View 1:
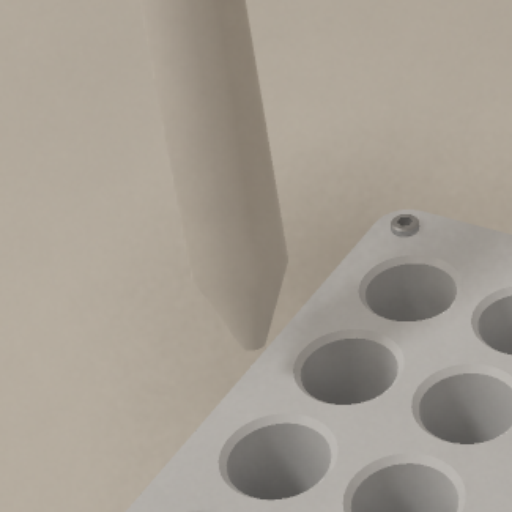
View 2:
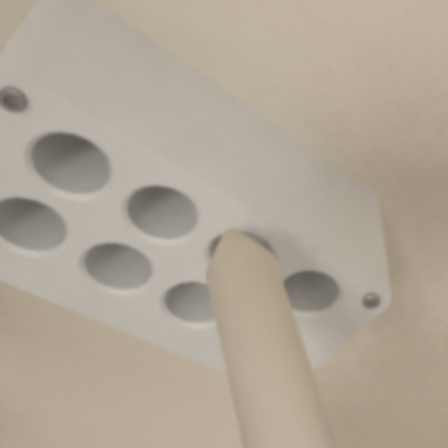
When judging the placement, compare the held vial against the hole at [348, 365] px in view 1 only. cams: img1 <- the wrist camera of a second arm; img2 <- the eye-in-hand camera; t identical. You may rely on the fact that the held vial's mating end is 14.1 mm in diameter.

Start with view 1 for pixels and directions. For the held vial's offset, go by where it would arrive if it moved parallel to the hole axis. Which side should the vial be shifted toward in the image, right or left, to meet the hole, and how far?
Right, 13.6 mm
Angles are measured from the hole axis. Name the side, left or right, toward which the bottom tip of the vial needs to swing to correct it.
left
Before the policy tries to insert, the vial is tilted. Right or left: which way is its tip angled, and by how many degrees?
Right, 2 degrees
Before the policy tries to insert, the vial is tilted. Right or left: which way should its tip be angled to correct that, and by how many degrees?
Left, 2 degrees
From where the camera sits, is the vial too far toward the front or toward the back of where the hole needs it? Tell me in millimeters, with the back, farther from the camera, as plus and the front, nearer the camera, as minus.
-1.0 mm
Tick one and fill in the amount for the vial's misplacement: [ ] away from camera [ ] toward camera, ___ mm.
Toward camera, 1.0 mm
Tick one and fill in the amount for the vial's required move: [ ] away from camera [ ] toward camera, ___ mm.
Away from camera, 1.0 mm
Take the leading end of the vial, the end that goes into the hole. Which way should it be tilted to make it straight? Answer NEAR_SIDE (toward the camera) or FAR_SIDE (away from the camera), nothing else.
FAR_SIDE
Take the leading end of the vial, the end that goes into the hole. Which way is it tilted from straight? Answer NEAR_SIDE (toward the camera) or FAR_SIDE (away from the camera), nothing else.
NEAR_SIDE
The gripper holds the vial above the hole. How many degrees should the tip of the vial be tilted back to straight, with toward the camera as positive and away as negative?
-14°
